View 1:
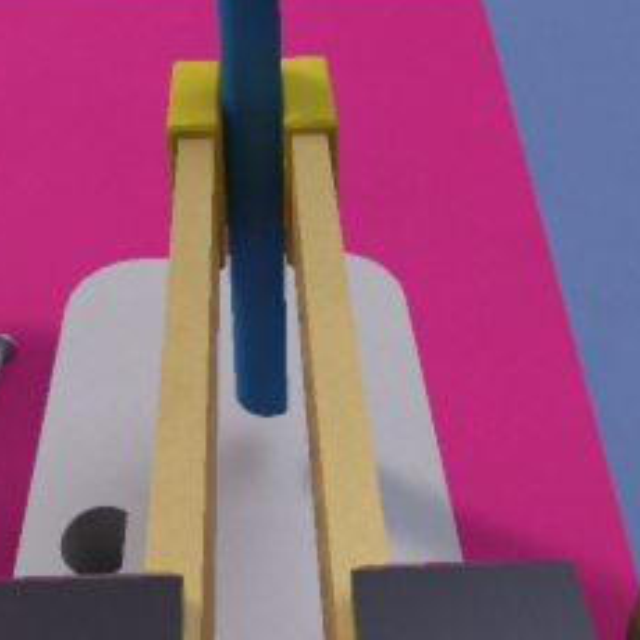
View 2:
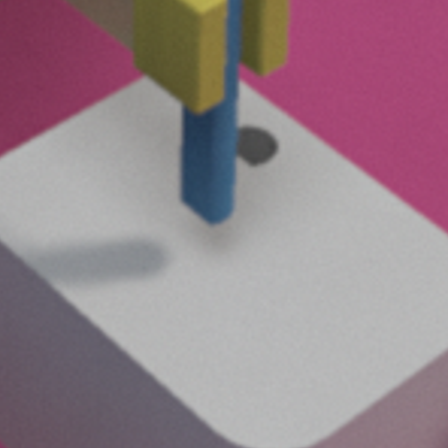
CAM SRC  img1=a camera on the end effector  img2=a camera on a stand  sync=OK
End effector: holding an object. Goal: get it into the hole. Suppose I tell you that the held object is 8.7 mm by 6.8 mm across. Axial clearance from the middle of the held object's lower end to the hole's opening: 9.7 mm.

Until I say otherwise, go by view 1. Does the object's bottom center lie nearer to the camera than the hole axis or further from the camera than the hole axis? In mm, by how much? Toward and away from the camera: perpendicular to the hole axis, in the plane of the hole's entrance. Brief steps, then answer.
View 1: bottom at (268, 391), hole at (100, 540)
View 2: bottom at (206, 206), hole at (248, 145)
Let g be the gap along the axis, d the offset away from view 1's camera, and s the offset to the right in view 1
s ≈ 22.9 mm
In view 1 it looks 12.7 mm out along the axis: 0.62 g + 0.78 d - 0.1 s = 12.7
In view 2 it looks -9.6 mm out along the axis: 0.74 g - 0.44 d - 0.51 s = -9.6
Solving: g = 9.7 mm, d = 11.5 mm
So: 11.5 mm further
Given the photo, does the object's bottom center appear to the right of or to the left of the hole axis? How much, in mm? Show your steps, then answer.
Bottom at (268, 391), hole at (100, 540)
Gap along the axis ≈ 9.7 mm
Pushed straight in, it lands at (269, 444)
Its miss has a component of 176.0 px to the right
Scale that way ≈ 7.68 px/mm
Offset = 176.0 / 7.68 = 22.9 mm
So: 22.9 mm right
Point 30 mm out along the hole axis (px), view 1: (76, 359)
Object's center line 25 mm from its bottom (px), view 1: (263, 241)
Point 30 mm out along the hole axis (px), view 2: (254, 6)
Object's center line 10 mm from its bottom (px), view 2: (208, 159)
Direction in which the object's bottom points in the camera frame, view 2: [-0.05, 0.83, 0.55]
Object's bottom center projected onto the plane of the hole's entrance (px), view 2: (205, 251)
